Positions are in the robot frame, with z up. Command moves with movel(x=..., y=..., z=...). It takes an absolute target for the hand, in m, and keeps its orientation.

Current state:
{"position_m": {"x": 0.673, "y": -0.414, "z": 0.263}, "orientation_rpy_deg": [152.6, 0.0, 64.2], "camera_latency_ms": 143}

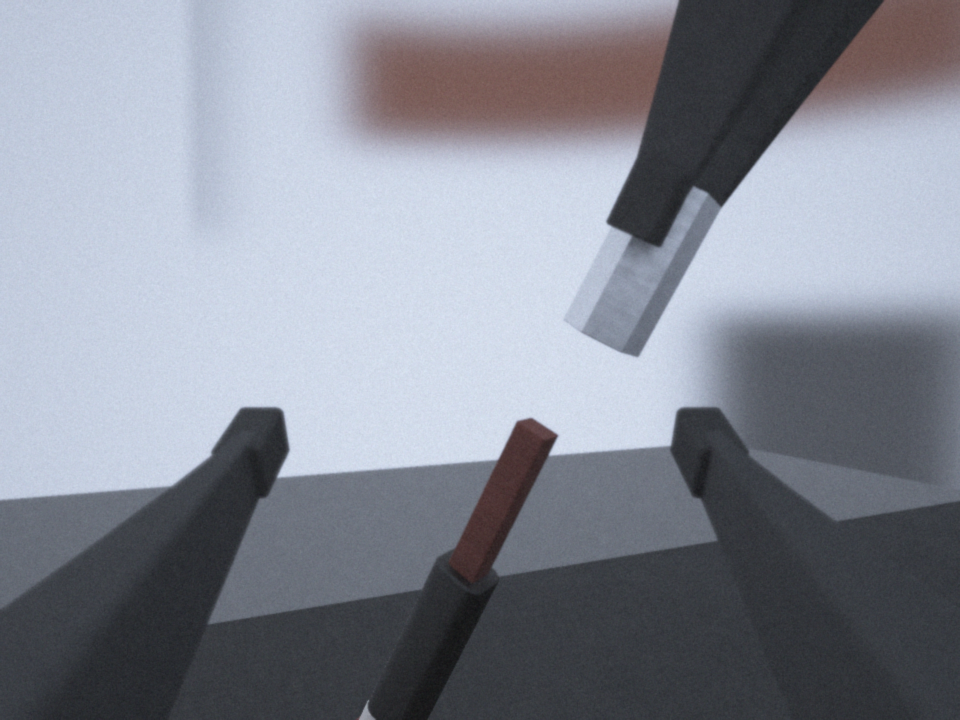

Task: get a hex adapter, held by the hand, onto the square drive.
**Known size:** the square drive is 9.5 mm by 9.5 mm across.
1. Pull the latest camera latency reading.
143 ms
